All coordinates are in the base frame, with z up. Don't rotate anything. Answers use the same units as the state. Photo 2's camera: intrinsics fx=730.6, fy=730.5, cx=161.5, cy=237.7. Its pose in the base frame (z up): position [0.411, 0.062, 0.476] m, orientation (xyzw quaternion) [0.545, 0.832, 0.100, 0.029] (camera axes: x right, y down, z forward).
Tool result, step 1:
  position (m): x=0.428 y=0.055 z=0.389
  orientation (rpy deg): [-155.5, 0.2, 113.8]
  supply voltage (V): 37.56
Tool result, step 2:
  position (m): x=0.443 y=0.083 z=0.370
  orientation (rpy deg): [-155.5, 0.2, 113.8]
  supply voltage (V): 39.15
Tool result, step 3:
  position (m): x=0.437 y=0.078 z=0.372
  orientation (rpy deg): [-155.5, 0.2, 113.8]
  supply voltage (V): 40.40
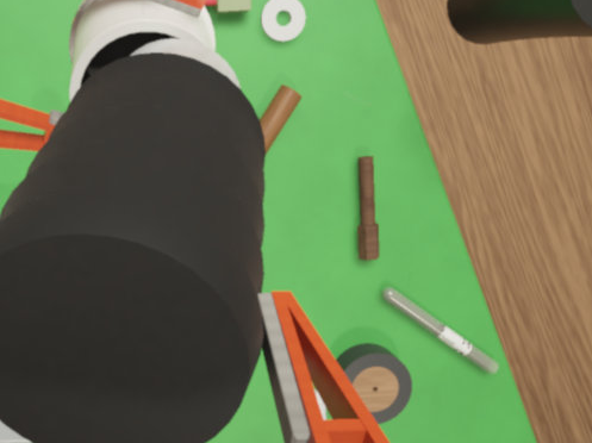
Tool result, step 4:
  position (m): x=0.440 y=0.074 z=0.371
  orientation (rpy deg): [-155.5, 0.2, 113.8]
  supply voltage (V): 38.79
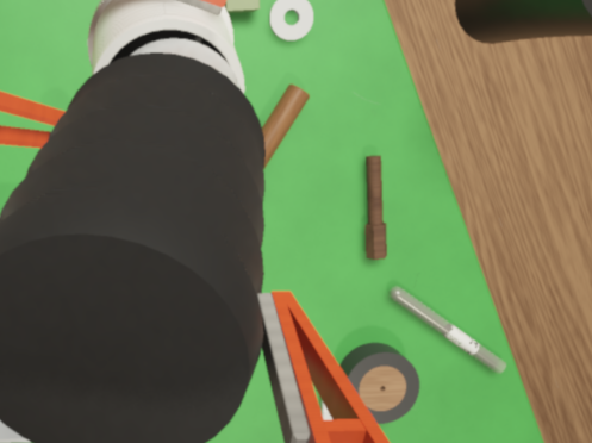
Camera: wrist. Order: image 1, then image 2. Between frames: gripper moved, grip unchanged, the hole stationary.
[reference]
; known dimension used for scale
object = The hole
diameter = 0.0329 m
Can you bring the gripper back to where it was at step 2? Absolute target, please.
x=0.443 y=0.083 z=0.370
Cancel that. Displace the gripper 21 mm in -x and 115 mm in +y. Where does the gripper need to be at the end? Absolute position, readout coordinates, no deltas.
x=0.419 y=0.189 z=0.371
